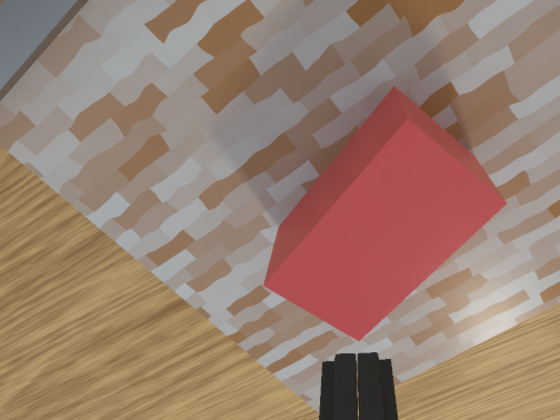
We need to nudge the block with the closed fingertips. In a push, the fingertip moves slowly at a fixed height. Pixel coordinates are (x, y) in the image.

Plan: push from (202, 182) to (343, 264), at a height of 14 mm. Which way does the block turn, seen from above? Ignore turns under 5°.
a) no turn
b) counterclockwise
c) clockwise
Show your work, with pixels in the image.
In the image, it goes mostly right.
The center of mass is at (376, 216). Projected to the push's height, it's at (374, 203).
The push's line passes below the center of mass.
Pushing right, below the center of mass, turns it counterclockwise.
Answer: b
